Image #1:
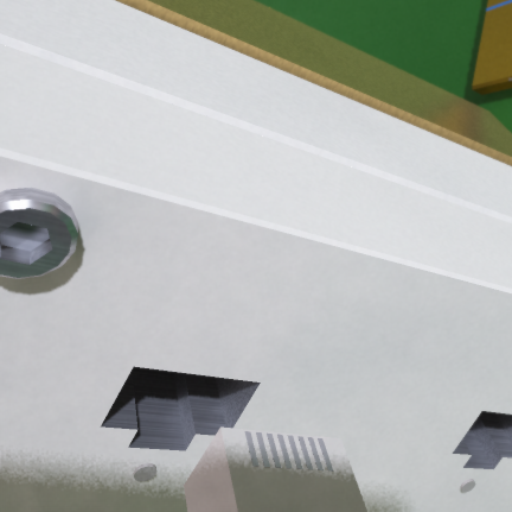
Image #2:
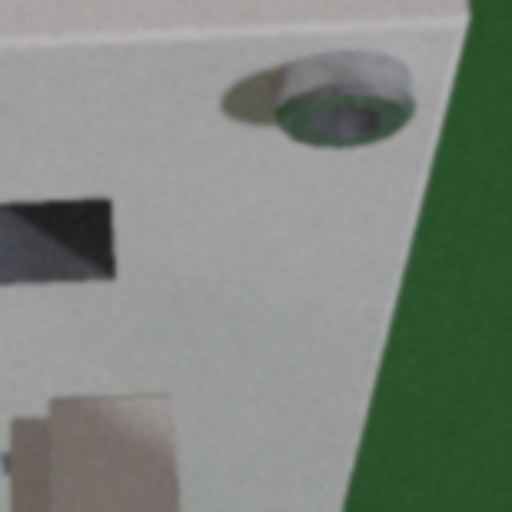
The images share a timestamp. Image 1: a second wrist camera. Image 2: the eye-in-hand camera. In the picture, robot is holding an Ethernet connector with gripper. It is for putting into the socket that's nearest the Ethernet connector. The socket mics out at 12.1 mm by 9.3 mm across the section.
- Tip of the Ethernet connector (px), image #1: [265, 458]
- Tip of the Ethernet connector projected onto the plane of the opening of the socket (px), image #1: [246, 385]
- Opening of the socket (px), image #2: [51, 243]
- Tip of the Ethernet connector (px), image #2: [112, 427]
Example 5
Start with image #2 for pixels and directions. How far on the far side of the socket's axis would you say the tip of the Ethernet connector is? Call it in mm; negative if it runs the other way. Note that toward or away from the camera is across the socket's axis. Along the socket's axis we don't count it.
4.8
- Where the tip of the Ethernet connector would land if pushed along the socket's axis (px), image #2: [106, 273]
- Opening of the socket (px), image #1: [183, 403]
